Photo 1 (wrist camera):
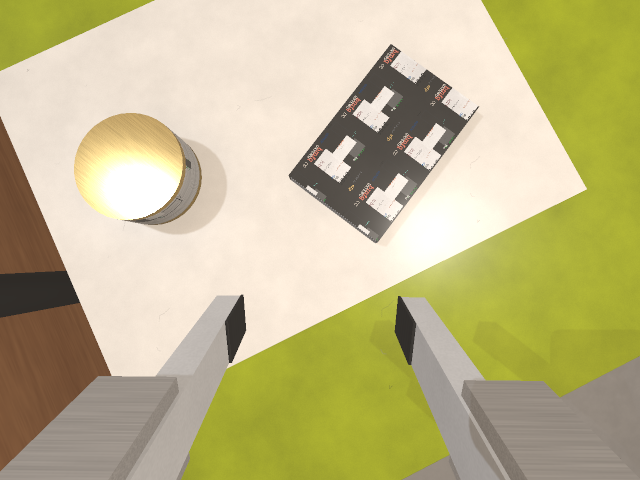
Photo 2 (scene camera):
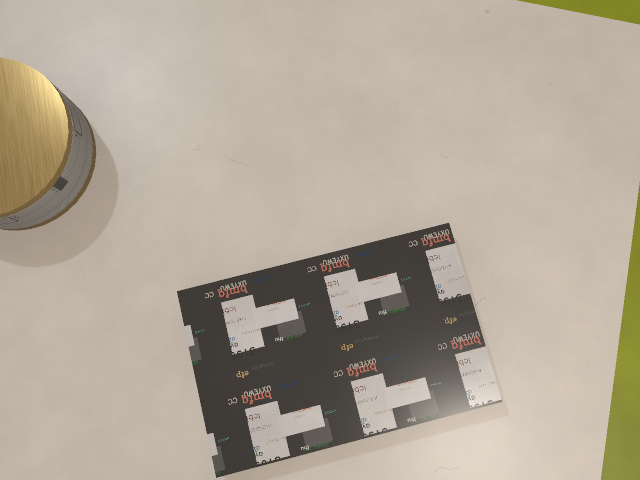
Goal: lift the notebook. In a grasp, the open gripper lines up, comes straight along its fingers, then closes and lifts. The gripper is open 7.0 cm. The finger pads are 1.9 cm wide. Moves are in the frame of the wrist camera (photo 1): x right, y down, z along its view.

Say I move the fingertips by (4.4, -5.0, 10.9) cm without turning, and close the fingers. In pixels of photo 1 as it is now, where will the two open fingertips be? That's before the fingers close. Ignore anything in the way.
(330, 221) and (412, 221)

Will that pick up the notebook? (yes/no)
no
